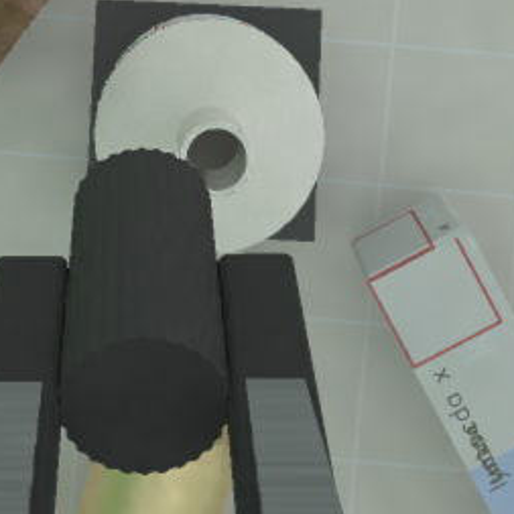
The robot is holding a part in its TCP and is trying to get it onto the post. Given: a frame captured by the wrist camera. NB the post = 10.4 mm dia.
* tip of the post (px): (216, 159)
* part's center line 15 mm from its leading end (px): (143, 296)
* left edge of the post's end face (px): (179, 159)
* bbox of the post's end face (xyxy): [179, 121, 253, 197]
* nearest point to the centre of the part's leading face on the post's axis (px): (229, 202)
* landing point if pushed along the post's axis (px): (145, 163)

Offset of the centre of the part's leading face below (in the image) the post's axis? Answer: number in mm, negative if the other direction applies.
0.5

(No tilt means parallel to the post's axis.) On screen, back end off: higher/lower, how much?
Lower, 25°

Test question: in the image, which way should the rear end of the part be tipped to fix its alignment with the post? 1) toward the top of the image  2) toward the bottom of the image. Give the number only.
1
